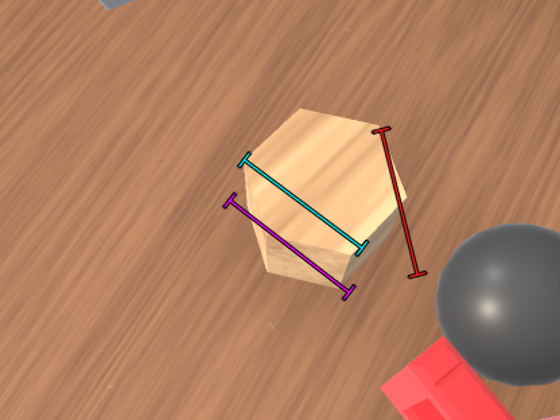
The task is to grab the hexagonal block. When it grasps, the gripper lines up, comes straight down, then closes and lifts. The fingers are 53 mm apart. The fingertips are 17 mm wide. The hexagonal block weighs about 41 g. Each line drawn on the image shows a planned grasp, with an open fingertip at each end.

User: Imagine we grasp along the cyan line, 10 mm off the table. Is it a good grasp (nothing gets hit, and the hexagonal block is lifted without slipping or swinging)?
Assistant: No.
